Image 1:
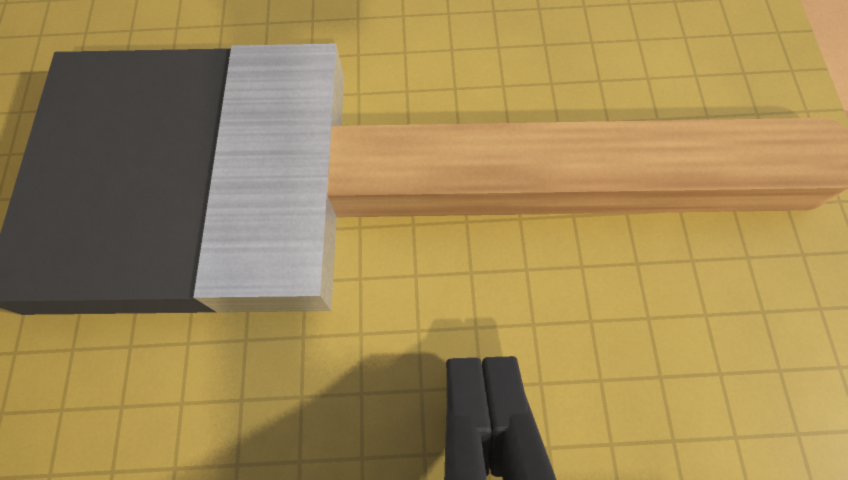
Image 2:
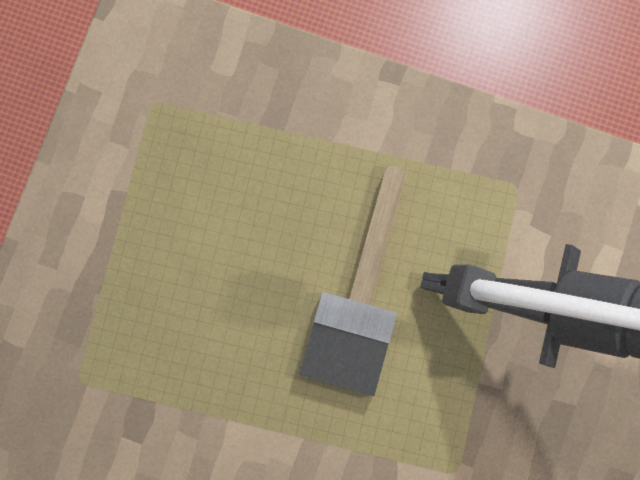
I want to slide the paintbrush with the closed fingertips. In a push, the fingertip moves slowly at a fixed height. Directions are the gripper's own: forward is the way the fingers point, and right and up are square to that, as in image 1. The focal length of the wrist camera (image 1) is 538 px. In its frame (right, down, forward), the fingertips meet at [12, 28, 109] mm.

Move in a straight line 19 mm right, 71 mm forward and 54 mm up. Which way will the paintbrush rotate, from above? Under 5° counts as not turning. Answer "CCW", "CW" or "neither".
CCW

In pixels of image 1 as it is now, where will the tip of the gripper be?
[530, 29]
